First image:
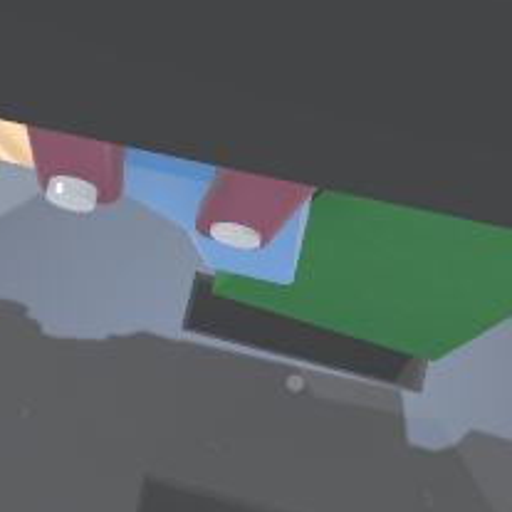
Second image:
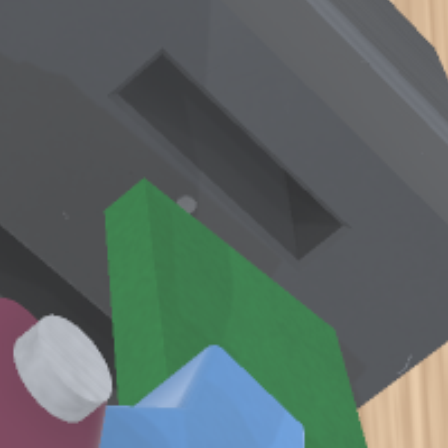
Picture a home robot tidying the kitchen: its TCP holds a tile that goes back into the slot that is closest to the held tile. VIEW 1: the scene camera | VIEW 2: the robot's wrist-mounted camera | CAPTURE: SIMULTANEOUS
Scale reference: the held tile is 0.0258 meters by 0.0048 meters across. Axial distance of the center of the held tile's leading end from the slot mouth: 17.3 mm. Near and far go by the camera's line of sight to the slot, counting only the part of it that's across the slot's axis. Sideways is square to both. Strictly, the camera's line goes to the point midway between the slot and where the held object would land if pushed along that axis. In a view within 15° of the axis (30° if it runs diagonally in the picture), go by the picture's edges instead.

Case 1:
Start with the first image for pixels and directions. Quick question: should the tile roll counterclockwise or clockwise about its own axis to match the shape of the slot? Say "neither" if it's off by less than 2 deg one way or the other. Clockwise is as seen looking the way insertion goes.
neither
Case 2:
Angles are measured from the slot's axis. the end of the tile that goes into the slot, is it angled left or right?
left
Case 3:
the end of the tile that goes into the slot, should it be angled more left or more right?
right
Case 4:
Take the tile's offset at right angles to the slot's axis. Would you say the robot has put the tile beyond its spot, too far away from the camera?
No
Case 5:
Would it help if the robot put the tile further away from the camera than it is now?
Yes
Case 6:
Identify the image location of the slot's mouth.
x=307, y=331
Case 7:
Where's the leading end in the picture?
x=326, y=307
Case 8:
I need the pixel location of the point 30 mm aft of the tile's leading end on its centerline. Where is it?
x=415, y=241
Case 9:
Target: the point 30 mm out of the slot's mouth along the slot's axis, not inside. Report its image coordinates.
x=349, y=257
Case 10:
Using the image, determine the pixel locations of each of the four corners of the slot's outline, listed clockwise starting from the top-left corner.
x=199, y=277, x=427, y=337, x=416, y=386, x=187, y=325
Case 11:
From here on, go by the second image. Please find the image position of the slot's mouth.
x=233, y=164
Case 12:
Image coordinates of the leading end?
x=224, y=271
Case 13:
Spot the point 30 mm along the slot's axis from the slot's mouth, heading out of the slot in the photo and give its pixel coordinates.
x=248, y=342
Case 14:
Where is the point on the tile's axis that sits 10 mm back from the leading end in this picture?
x=238, y=348
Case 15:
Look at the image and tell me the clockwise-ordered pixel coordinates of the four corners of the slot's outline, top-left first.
x=116, y=96, x=162, y=56, x=343, y=229, x=299, y=264
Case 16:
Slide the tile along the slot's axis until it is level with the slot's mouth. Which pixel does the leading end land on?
x=218, y=176
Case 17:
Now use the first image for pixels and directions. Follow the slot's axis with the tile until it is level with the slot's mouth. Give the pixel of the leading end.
x=303, y=347
